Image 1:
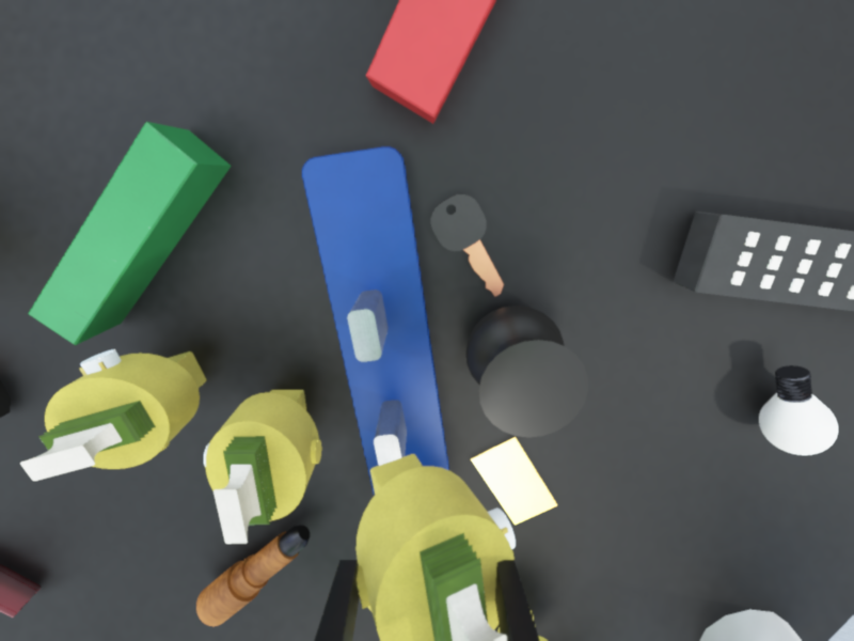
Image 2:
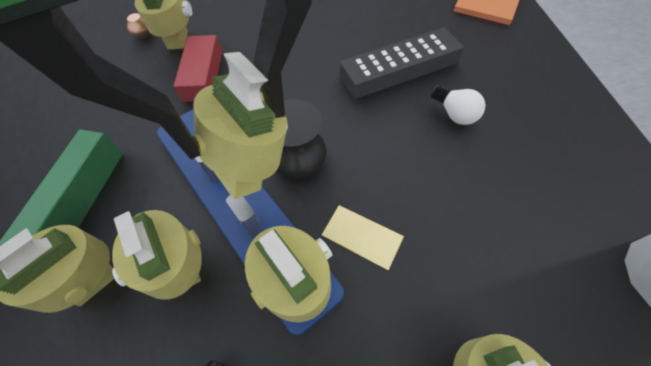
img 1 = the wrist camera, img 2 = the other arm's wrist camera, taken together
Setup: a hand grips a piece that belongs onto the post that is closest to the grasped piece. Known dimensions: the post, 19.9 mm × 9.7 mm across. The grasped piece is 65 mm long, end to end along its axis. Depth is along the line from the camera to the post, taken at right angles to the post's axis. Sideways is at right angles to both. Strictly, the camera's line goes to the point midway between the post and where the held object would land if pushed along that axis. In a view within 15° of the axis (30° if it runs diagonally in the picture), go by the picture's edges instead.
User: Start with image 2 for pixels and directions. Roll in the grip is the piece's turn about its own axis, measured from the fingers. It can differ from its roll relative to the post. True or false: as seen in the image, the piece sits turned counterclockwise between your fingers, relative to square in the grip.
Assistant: True
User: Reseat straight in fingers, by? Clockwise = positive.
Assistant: +8°
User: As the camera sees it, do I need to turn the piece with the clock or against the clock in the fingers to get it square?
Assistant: with
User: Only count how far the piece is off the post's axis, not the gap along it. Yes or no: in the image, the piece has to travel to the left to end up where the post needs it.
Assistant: Yes
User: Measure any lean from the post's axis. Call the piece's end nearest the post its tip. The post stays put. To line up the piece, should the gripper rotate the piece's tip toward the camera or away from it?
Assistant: Rotate the tip 4° away from the camera.
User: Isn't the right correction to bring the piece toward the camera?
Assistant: Yes
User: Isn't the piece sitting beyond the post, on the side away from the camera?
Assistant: Yes
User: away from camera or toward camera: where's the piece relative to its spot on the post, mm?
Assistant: away from camera, 2.7 mm
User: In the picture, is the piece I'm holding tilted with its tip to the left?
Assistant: Yes
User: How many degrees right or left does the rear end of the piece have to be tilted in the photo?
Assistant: 21° left.
